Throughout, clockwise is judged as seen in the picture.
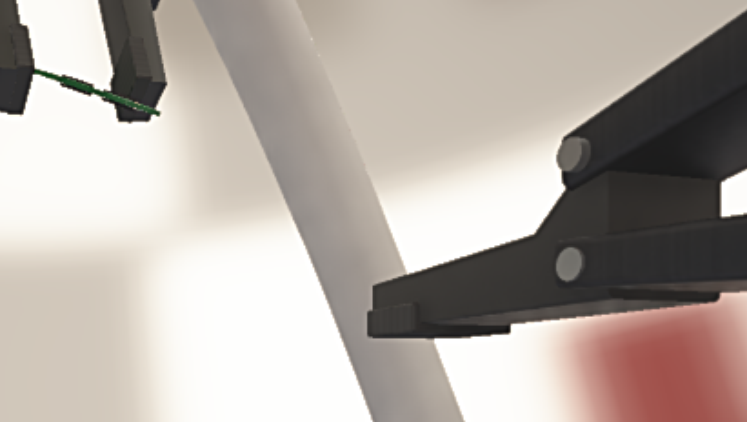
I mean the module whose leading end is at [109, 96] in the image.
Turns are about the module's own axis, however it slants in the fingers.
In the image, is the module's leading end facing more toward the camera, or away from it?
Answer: Toward
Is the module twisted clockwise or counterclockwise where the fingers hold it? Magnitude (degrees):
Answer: Clockwise, 13°
